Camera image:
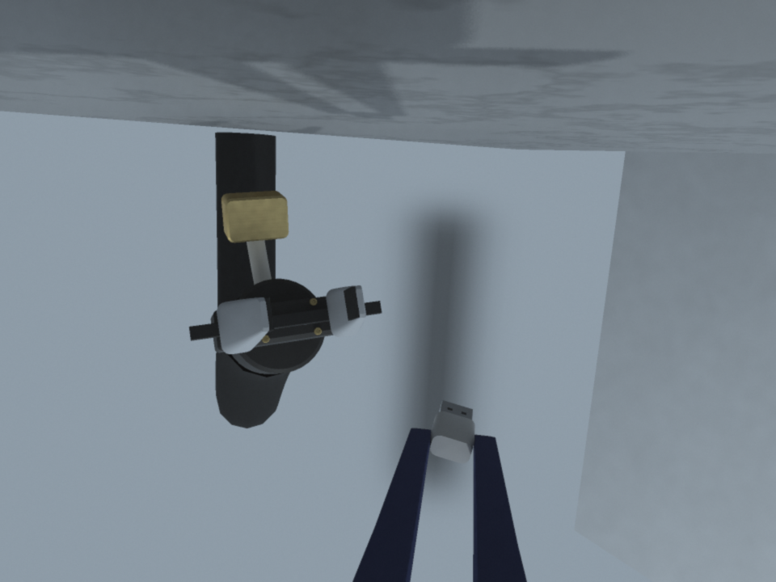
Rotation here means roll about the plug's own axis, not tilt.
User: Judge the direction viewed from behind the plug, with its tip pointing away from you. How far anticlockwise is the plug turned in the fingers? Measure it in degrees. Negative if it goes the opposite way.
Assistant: -11
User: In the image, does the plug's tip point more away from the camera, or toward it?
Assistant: away
